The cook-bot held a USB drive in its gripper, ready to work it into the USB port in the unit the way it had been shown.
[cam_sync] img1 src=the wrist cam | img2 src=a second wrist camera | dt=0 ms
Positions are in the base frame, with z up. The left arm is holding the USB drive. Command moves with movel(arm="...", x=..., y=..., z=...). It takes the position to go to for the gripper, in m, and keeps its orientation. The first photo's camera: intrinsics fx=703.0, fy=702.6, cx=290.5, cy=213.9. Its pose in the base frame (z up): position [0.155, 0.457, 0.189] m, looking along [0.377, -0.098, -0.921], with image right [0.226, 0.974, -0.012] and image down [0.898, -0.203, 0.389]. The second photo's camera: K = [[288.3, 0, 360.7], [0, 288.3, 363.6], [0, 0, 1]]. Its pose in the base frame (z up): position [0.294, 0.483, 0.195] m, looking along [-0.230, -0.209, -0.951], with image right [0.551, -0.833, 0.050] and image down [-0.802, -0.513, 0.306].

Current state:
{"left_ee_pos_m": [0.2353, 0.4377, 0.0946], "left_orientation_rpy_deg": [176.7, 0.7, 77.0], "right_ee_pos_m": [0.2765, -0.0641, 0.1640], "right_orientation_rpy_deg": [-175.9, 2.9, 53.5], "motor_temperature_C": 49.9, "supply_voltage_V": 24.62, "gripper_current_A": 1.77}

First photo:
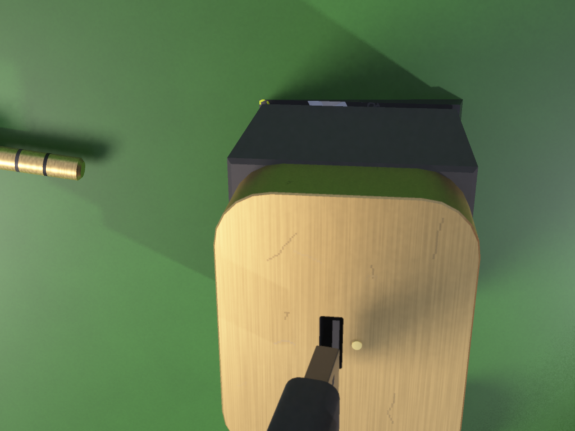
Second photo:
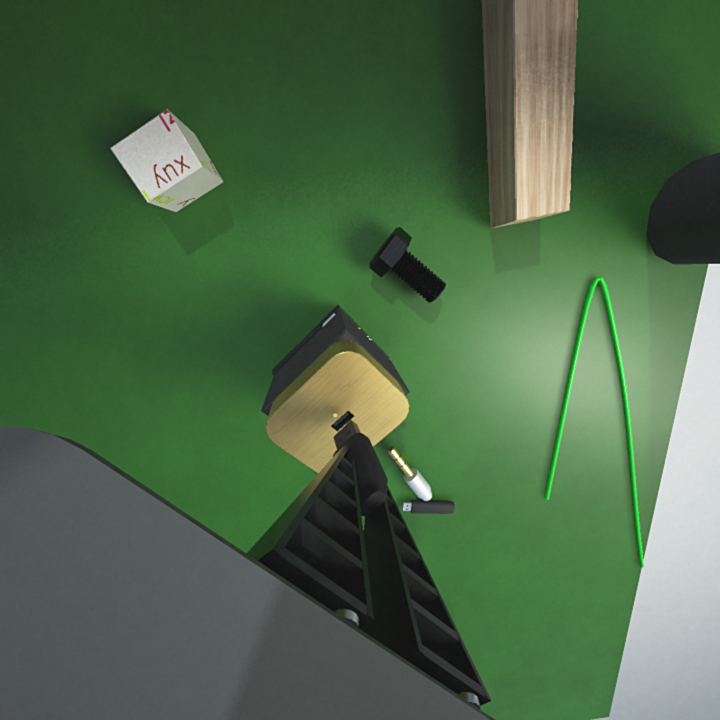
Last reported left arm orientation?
[176.7, 0.7, 77.0]
